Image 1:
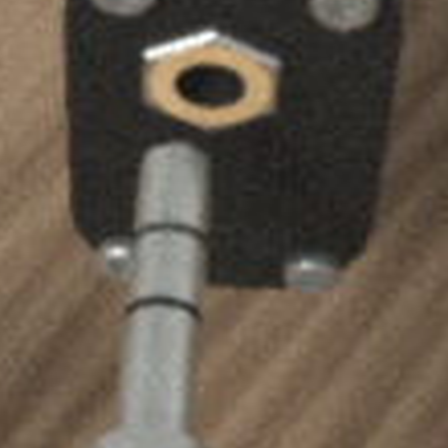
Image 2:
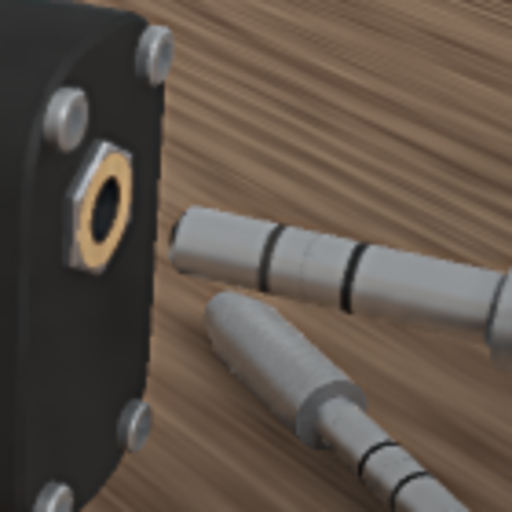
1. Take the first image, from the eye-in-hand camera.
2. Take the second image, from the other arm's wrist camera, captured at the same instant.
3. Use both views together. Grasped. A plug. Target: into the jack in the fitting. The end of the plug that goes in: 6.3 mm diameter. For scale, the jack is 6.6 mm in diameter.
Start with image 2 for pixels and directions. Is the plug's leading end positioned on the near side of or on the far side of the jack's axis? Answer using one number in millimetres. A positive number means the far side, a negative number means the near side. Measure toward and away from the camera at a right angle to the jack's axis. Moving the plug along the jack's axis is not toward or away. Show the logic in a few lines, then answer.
Image 2: tip at (178, 237), jack at (105, 210)
Image 1: tip at (178, 158), jack at (210, 86)
Let g be the gap along the axis, d the offset away from image 2's camera, and s the offset downward in image 2
s ≈ 1.0 mm
In image 2 it looks 7.0 mm out along the axis: 0.93 g + 0.38 d = 7.0
In image 1 it looks -2.3 mm across the axis (right is positive): 0.9 d - 0.43 s = -2.3
Solving: g = 8.4 mm, d = -2.1 mm
Answer: -2.1
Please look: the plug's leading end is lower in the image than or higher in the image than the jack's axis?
lower
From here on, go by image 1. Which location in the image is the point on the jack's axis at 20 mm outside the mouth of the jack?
(194, 270)
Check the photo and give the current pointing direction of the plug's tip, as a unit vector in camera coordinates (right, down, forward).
[0.08, -0.80, 0.60]
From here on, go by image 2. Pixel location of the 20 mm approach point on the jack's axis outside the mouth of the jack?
(308, 255)
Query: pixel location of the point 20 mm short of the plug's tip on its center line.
(392, 286)
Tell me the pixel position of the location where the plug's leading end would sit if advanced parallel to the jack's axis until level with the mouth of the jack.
(94, 218)
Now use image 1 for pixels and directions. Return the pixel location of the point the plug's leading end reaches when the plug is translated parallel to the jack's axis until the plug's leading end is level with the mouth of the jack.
(185, 84)
